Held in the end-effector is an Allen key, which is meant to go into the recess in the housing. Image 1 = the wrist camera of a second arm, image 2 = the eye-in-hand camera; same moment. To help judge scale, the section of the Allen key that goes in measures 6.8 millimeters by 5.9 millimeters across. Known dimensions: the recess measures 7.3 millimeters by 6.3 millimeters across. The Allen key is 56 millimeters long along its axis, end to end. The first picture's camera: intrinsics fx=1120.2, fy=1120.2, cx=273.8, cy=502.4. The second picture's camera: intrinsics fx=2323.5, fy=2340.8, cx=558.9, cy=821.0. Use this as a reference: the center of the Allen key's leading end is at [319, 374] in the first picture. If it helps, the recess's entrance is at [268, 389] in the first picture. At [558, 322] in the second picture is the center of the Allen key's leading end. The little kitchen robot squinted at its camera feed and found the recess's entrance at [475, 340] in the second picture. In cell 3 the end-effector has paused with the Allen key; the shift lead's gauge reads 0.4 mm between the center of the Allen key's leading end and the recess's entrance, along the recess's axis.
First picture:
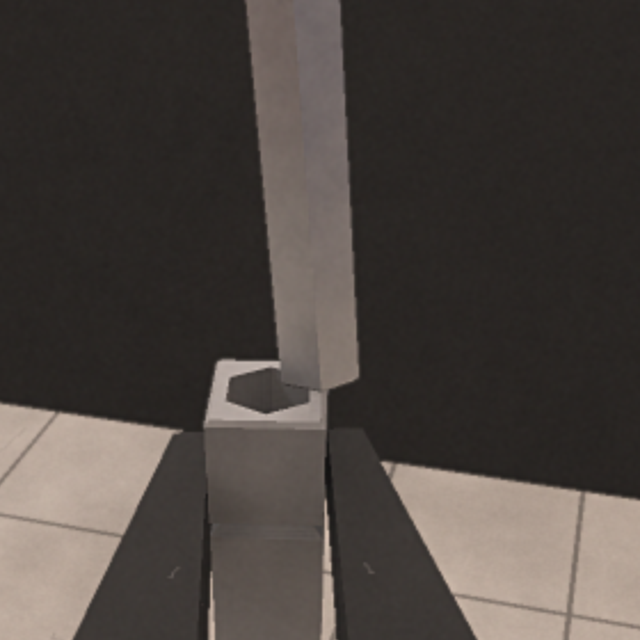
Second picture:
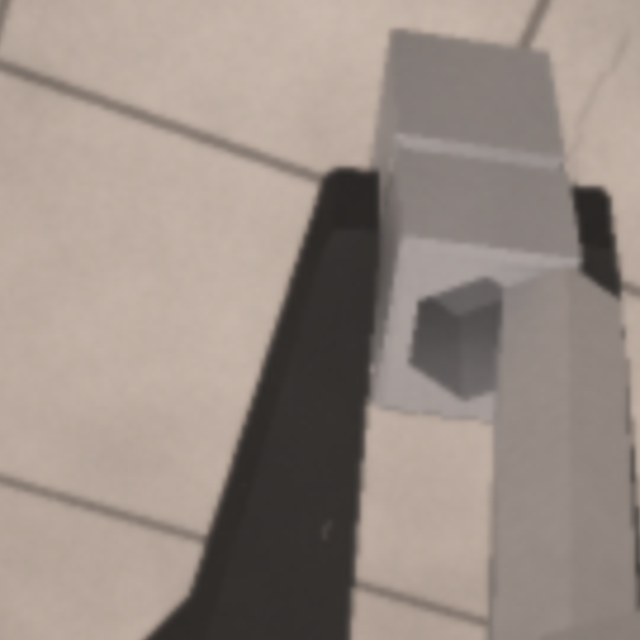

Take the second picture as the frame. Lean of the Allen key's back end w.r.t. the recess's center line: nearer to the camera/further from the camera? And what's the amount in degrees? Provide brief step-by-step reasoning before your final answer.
If it were straight, the Allen key would be seen about 32° from end-on
It's seen about 29° from end-on
Its back end leans 32 - 29 = 3° nearer to the camera, so its tip points further from the camera
=> 3 deg nearer
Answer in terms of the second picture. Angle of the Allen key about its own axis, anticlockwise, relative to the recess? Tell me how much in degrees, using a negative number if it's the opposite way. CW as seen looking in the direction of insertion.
+4
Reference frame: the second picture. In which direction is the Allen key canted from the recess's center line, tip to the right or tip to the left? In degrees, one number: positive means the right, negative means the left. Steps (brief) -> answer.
Tip at [558, 322]
20 mm back along its center line: [560, 555]
If it were straight, that would be at [593, 573]
The difference has a component of 31.0 px to the left
At about 23.3 px/mm, that's 31.0 / 23.3 = 1.3 mm
Its back end leans asin(1.3 / 20) = 4° that way, so its tip points to the right
=> +4
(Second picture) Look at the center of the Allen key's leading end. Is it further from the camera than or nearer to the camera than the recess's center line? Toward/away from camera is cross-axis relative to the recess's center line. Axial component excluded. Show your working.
The second picture: tip at [558, 322], recess at [475, 340]
The first picture: tip at [319, 374], recess at [268, 389]
Let g be the gap along the axis, d the offset away from the second picture's camera, and s the offset to the right in the second picture
s ≈ 4.2 mm
In the second picture it looks -0.5 mm out along the axis: 0.53 g + 0.85 d - 0.03 s = -0.5
In the first picture it looks 1.1 mm out along the axis: 0.87 g - 0.49 d + 0.1 s = 1.1
Solving: g = 0.4 mm, d = -0.7 mm
=> nearer
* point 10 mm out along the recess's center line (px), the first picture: [266, 266]
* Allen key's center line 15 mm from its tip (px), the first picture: [305, 181]
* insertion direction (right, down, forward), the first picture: [0.01, 0.81, 0.58]
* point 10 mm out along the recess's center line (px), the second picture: [486, 457]
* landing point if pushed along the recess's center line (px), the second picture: [558, 318]
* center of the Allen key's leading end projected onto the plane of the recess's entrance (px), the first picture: [319, 379]
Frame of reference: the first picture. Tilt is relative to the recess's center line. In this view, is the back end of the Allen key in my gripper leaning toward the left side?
Yes
